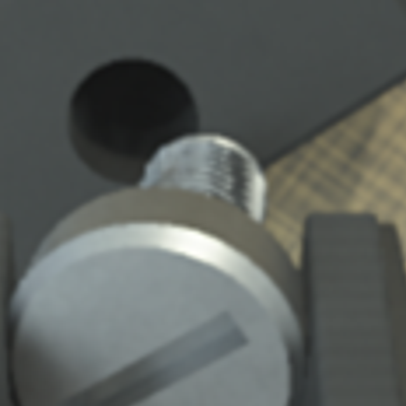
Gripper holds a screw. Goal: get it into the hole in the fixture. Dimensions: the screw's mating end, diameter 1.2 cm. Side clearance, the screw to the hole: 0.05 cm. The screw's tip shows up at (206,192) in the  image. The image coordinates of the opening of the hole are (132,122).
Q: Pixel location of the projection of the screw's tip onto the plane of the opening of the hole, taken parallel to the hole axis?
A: (206,166)
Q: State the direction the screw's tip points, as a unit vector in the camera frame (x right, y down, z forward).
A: [0.16, -0.42, 0.90]
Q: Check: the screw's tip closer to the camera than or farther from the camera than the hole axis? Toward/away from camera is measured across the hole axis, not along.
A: Farther
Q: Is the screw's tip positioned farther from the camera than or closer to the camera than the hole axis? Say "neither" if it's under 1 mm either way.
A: Farther
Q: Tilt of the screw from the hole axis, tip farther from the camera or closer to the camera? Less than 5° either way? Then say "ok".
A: ok
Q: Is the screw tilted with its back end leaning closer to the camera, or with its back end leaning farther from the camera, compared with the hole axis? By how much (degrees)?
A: 3° farther
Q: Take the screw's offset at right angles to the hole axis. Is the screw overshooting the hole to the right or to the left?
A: right
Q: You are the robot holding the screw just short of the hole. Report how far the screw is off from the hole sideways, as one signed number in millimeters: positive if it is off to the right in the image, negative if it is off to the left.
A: +7.6 mm
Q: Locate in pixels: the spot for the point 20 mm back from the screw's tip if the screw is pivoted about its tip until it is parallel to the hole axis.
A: (206,270)
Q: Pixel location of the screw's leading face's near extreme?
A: (211,135)
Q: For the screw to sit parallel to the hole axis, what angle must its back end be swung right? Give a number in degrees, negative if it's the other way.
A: 6
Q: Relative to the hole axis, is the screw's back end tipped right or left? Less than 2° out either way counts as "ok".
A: Left
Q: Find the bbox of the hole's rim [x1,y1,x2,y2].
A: [66, 57, 199, 185]
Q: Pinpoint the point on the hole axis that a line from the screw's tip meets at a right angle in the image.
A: (128,146)
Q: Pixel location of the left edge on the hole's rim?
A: (66,117)
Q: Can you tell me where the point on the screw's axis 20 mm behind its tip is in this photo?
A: (179,279)
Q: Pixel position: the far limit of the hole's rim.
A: (128,185)
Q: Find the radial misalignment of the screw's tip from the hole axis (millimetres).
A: 8.6
